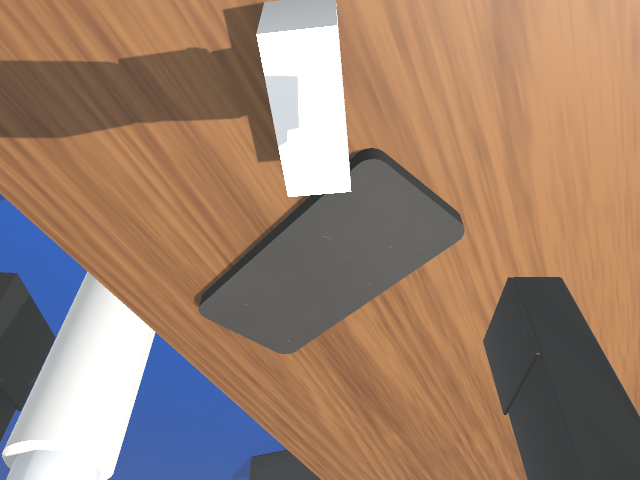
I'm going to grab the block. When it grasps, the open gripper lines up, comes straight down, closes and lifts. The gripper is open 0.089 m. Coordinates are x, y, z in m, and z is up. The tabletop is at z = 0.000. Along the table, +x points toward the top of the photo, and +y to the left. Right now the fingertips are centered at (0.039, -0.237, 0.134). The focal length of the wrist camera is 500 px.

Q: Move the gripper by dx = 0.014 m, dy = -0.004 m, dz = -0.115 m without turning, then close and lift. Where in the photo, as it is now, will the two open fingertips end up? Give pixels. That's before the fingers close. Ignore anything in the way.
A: (174, 18) and (432, 21)

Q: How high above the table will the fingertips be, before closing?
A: 0.019 m

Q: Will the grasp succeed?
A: Yes
